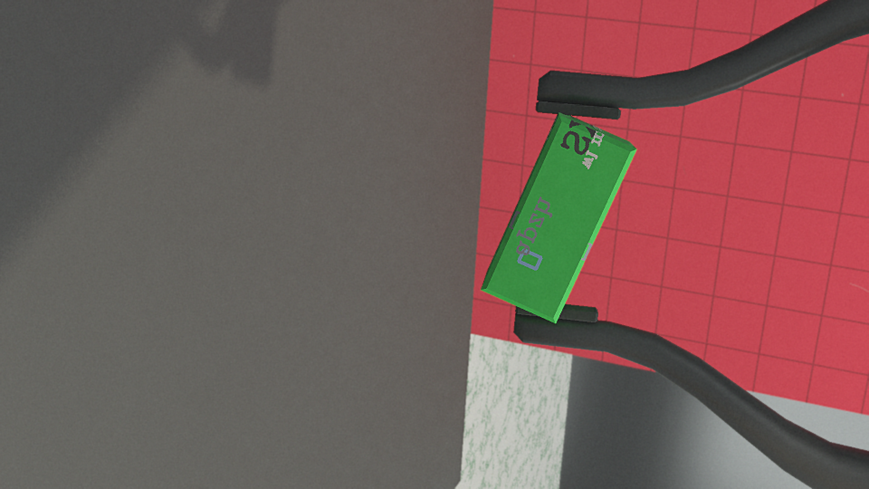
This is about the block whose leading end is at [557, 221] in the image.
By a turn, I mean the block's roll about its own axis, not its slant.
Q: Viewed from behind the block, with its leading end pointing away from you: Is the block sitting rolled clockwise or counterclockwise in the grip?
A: Counterclockwise
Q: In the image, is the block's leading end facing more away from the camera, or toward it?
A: Toward
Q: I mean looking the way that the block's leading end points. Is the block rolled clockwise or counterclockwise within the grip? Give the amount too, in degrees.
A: Counterclockwise, 18°
